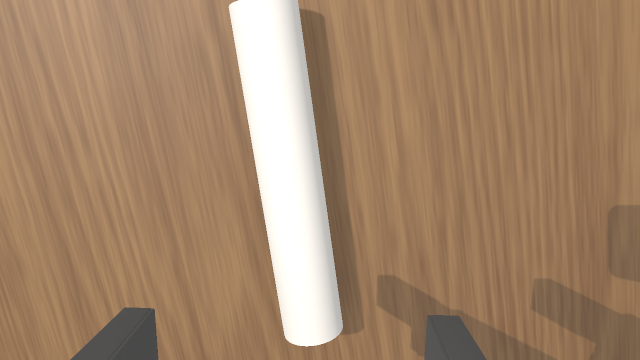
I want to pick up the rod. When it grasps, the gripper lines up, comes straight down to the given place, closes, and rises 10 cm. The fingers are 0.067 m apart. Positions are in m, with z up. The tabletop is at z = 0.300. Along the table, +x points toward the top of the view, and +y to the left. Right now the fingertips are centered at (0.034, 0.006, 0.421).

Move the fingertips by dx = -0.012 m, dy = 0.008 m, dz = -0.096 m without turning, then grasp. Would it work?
No

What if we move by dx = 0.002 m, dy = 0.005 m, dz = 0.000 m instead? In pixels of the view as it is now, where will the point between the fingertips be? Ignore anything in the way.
(270, 335)

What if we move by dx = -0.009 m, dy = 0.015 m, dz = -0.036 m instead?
(256, 305)

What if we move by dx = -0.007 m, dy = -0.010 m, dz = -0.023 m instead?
(331, 318)
